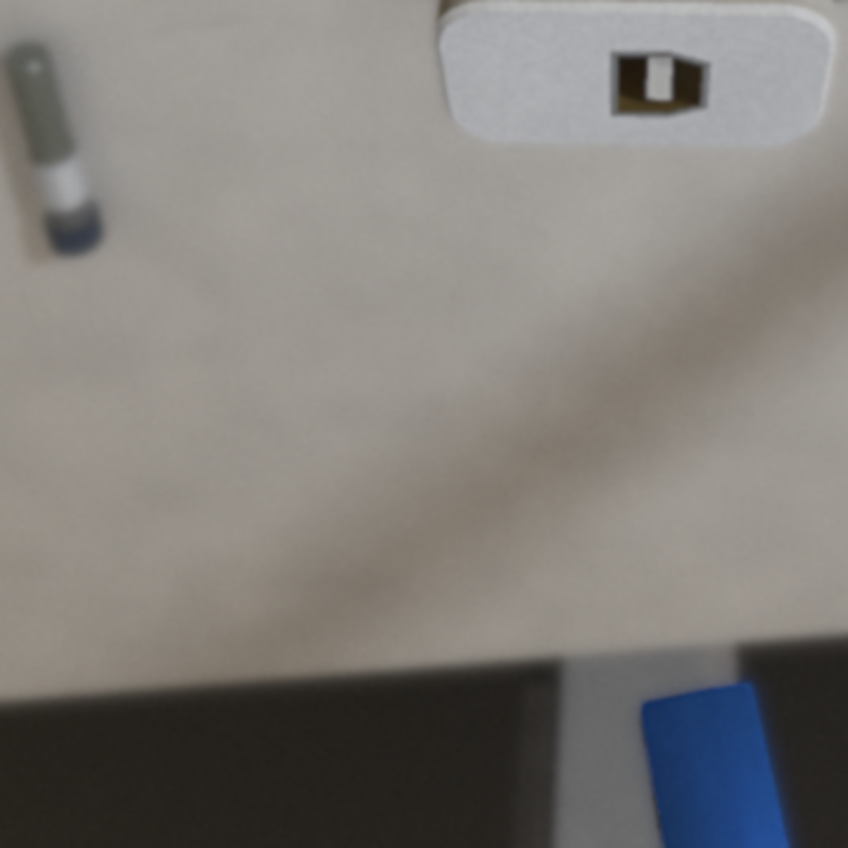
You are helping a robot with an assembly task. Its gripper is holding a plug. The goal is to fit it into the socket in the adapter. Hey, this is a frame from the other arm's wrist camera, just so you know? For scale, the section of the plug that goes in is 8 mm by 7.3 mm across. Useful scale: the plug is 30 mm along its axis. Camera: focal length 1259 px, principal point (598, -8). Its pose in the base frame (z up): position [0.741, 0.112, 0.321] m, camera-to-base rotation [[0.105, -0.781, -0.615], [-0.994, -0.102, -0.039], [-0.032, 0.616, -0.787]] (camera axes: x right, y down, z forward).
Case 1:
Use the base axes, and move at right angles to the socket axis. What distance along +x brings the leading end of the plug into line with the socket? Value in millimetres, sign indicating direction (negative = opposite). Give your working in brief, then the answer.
Move right ≈ -2.0 mm, along [0.15, -0.99, 0.00]
Move to the far side ≈ 1.2 mm, along [-0.97, -0.15, -0.17]
x: -2.0 × 0.15 + 1.2 × -0.97 = -1.5 mm
Final answer: -1.5
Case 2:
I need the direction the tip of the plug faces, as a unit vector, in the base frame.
[0.24, 0.23, -0.94]
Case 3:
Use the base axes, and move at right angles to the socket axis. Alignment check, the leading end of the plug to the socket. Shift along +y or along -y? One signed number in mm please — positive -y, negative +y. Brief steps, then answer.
Move right ≈ -2.0 mm, along [0.15, -0.99, 0.00]
Move to the far side ≈ 1.2 mm, along [-0.97, -0.15, -0.17]
y: -2.0 × -0.99 + 1.2 × -0.15 = 1.8 mm
Final answer: -1.8
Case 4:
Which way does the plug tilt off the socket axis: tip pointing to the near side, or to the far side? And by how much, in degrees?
Near side, 6 degrees
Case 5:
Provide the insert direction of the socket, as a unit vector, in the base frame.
[0.17, 0.02, -0.99]
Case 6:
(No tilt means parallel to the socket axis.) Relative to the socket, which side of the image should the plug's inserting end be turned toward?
Right
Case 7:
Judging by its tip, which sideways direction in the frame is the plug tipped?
Left
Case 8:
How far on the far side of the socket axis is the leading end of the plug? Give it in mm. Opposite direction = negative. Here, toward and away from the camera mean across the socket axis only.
-1.2
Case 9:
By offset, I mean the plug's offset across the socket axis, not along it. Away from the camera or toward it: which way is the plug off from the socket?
toward
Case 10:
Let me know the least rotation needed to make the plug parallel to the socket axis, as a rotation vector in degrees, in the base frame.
[-12, 4, -2]
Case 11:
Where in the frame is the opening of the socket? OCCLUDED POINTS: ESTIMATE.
(659, 85)
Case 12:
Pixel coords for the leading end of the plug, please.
(693, 697)
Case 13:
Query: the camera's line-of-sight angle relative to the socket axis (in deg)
52 degrees
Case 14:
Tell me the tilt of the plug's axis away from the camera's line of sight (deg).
84 degrees
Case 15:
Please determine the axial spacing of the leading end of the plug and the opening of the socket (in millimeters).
51.1 mm
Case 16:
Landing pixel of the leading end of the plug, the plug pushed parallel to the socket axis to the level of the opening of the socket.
(681, 76)
